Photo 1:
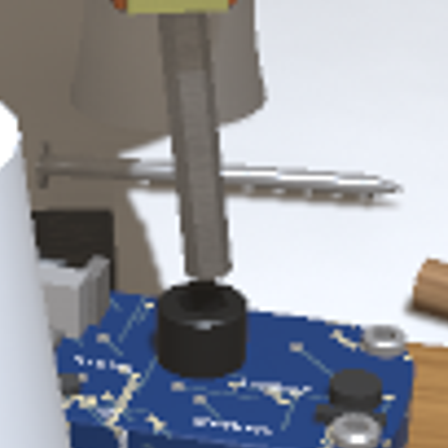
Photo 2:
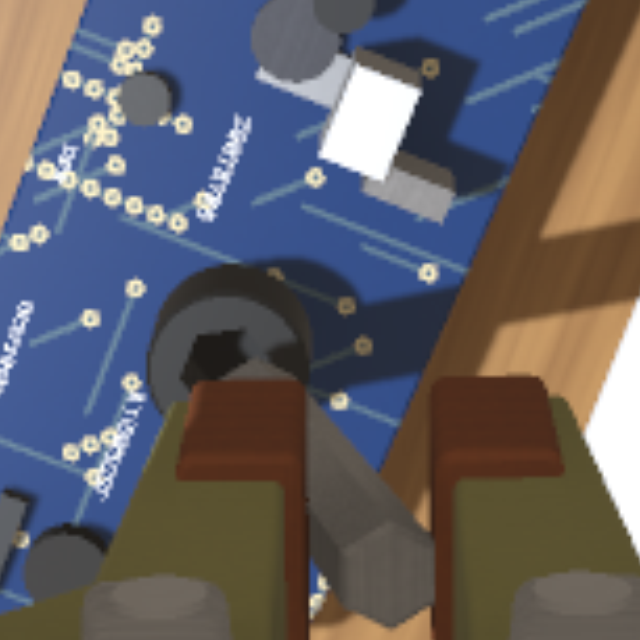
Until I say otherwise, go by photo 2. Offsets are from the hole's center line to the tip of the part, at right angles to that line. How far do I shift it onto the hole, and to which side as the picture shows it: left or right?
2.5 mm to the left

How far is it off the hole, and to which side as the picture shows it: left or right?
2.5 mm to the right

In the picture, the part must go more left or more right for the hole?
More left

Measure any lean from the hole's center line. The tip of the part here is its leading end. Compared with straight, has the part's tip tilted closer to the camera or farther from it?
Farther from the camera.

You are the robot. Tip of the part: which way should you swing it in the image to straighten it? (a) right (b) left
a

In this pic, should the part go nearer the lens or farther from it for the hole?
Nearer

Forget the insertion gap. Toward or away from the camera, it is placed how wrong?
Too far away from the camera

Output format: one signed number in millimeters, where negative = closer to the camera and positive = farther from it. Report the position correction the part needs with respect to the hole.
-0.9

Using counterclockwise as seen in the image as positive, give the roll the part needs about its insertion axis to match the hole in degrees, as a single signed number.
-23

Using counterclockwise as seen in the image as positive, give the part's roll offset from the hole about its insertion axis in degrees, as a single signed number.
23

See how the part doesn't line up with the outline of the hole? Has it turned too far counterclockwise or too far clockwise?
counterclockwise
